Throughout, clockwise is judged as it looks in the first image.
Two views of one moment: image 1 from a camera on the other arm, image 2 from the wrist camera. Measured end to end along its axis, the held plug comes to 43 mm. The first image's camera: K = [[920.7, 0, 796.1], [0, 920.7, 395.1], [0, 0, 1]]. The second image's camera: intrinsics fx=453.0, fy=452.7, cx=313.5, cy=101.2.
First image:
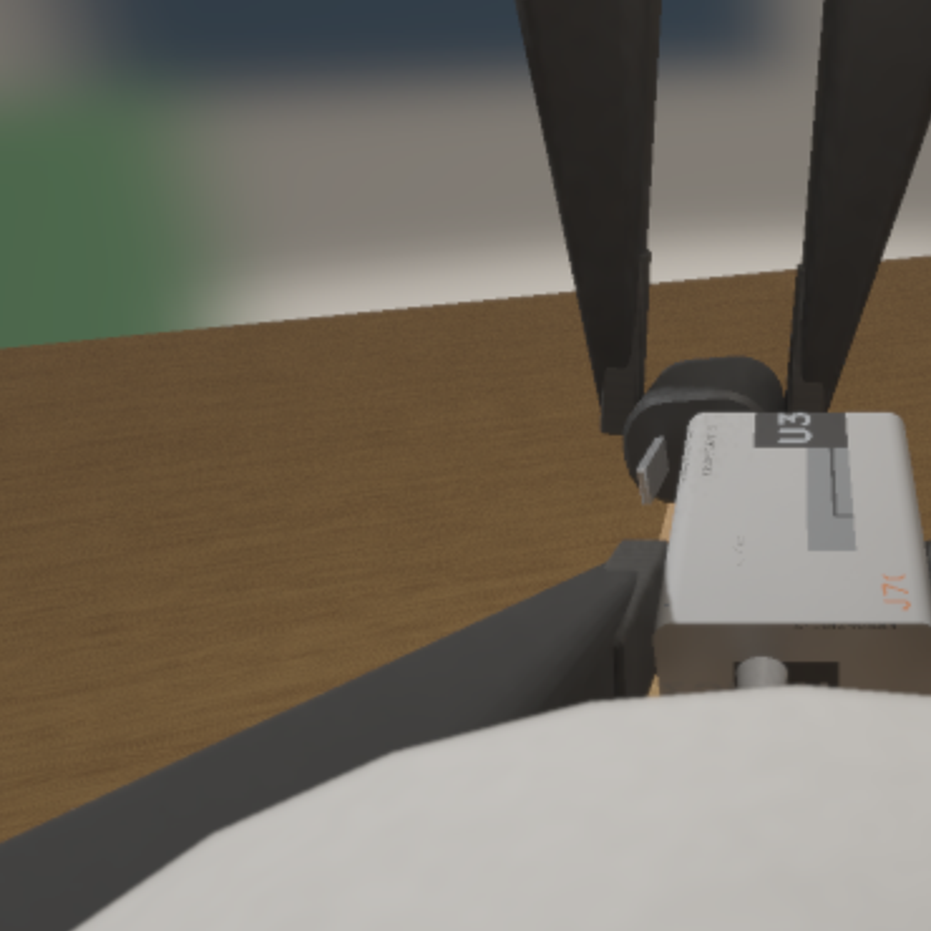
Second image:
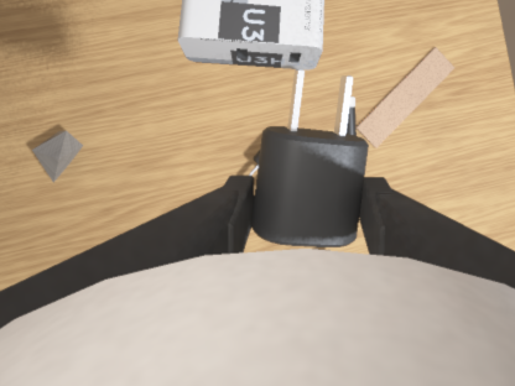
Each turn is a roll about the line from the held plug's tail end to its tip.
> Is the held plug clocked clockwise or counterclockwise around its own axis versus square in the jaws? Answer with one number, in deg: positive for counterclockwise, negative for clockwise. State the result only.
+11
